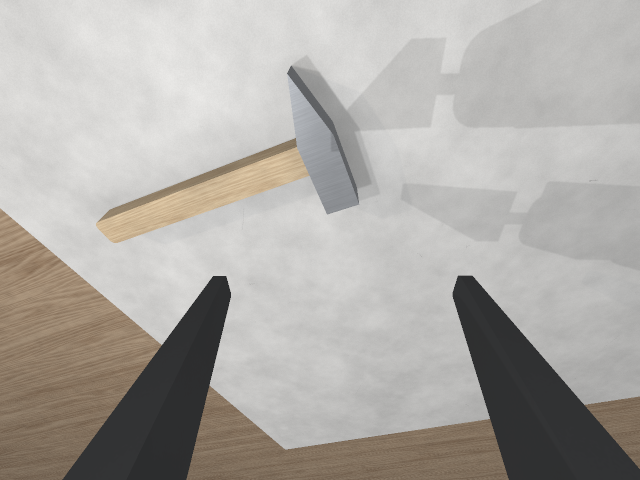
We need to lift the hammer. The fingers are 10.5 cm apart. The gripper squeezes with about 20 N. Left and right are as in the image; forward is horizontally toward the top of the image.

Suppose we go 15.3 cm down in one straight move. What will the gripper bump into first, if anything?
The hammer
